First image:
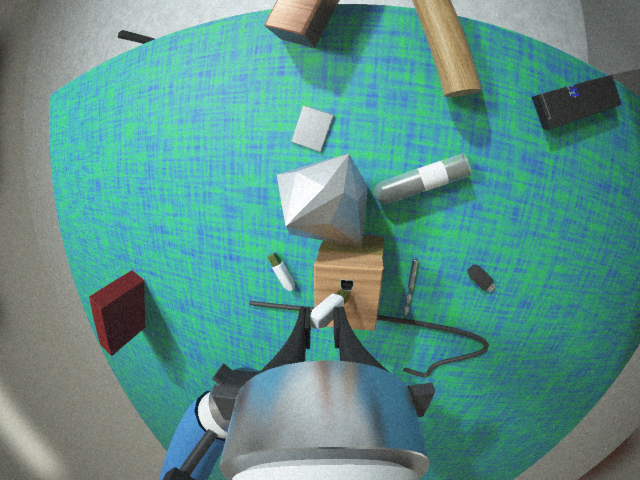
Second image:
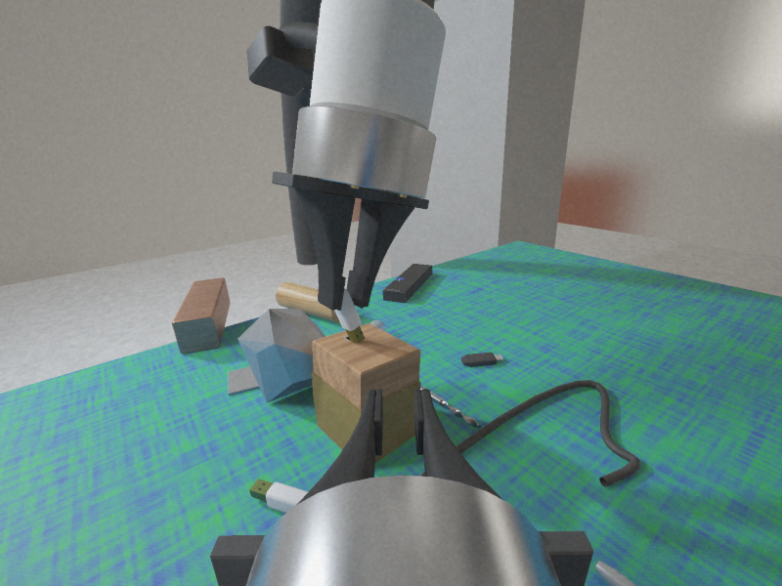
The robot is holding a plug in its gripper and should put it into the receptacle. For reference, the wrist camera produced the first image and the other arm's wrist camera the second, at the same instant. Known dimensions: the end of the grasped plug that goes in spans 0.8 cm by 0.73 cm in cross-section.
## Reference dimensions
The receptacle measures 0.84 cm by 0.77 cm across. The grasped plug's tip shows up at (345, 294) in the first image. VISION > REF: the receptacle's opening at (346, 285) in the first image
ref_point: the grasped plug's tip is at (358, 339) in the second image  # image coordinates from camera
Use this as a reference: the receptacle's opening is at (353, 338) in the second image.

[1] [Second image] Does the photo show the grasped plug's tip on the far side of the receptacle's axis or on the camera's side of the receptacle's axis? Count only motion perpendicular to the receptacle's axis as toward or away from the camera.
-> Camera's side
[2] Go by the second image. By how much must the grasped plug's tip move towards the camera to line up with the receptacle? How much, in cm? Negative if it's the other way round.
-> -0.61
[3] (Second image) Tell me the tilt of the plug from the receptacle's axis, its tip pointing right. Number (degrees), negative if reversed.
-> +20
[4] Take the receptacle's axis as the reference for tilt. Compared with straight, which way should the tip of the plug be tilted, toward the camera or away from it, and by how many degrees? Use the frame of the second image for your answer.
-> Toward the camera, 10°
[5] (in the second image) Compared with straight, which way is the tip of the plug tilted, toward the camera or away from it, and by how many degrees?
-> Away from the camera, 10°
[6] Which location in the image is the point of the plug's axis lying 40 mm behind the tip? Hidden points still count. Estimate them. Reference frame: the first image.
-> (315, 322)
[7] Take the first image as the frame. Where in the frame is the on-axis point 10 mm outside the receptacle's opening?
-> (345, 292)
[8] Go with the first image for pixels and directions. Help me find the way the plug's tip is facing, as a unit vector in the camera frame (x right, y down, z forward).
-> [0.51, -0.23, 0.83]
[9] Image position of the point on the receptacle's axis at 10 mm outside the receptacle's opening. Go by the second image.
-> (353, 324)
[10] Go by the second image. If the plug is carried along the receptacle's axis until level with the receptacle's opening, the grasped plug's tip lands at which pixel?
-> (358, 342)
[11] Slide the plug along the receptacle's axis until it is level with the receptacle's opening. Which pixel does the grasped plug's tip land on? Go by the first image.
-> (345, 293)
